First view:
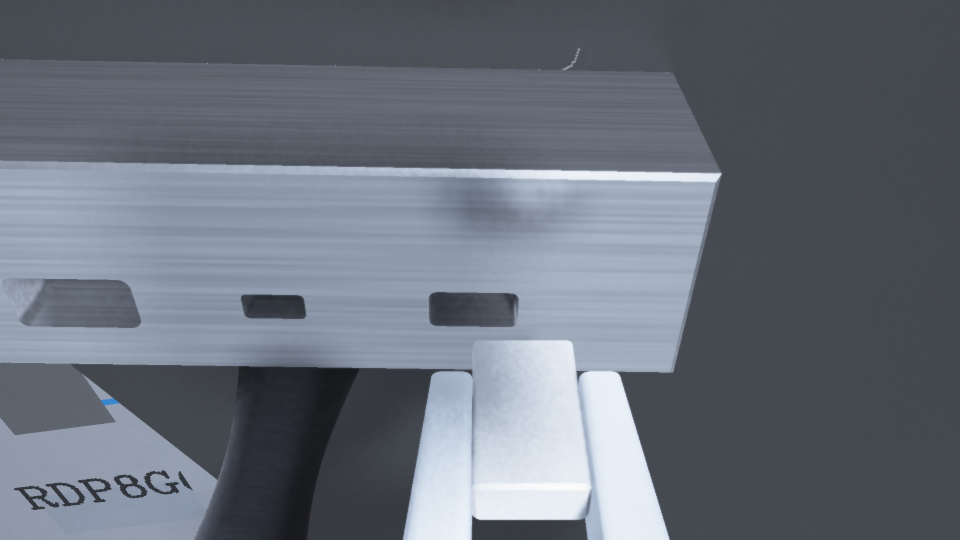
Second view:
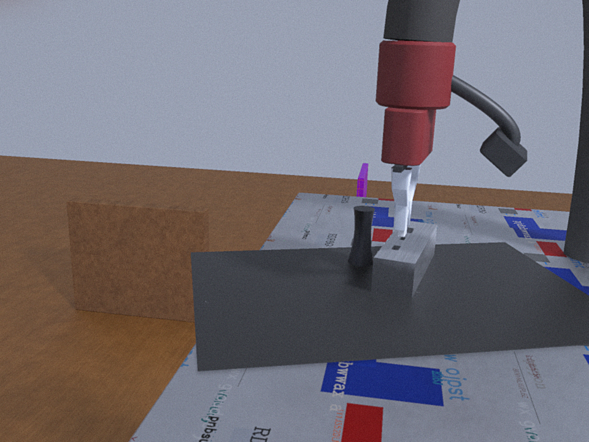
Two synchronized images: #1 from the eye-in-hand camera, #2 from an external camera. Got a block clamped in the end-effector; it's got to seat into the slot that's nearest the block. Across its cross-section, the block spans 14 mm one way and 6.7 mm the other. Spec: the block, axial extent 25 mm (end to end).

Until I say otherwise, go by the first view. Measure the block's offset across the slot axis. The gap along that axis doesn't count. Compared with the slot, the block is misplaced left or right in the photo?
Right
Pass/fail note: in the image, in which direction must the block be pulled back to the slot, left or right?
Left
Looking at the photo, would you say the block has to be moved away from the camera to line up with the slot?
Yes
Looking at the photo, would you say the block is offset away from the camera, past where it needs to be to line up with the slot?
No
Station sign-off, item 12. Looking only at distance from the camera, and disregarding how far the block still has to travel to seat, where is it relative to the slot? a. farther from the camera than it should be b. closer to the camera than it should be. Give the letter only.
b
